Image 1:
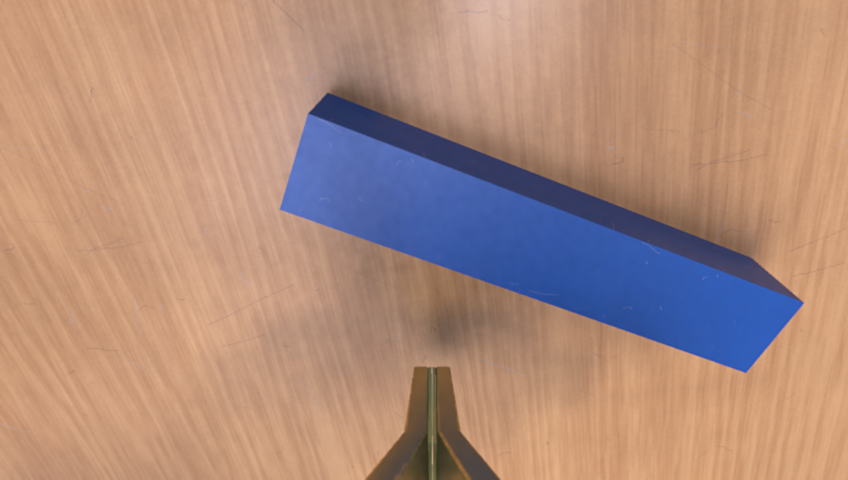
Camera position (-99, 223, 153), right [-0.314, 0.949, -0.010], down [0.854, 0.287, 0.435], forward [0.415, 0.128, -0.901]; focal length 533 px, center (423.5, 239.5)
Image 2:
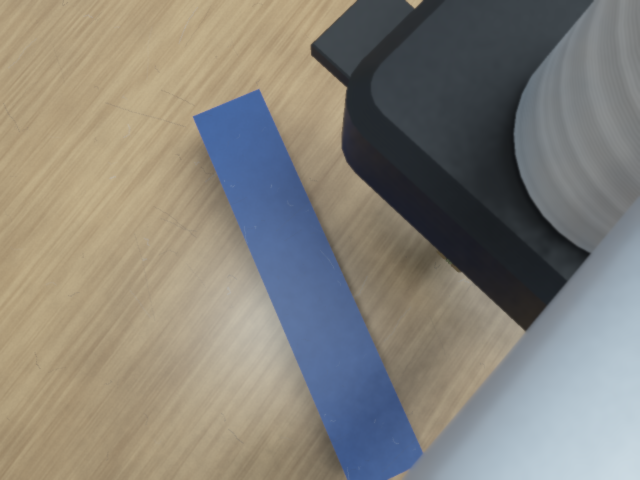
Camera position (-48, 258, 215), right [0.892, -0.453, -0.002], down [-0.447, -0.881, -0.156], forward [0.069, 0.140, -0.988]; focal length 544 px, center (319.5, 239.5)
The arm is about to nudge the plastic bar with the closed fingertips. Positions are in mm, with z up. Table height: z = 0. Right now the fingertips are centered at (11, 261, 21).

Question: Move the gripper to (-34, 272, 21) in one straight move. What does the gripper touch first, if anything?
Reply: The plastic bar

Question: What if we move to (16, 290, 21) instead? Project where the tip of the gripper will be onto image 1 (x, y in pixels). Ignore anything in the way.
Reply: (510, 422)

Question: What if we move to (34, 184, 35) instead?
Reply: (156, 413)

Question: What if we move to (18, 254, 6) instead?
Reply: (406, 370)

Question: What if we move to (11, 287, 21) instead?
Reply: (507, 411)

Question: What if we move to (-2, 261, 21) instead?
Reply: (445, 359)

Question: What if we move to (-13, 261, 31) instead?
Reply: (460, 351)

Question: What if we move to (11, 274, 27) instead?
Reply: (471, 413)
